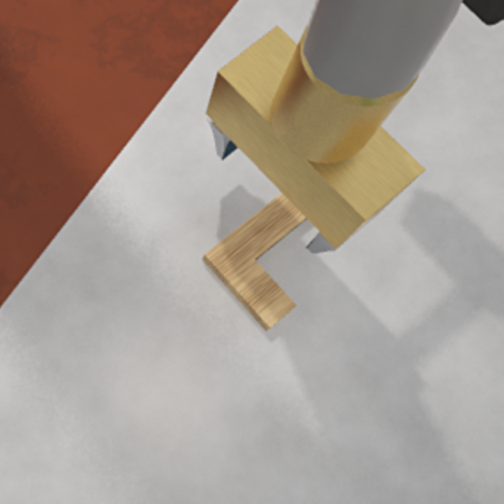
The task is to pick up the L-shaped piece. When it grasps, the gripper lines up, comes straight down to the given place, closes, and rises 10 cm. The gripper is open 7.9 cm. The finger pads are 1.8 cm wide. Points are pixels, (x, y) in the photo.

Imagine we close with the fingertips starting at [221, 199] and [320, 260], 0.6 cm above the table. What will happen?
It's held firmly, and lifts cleanly.
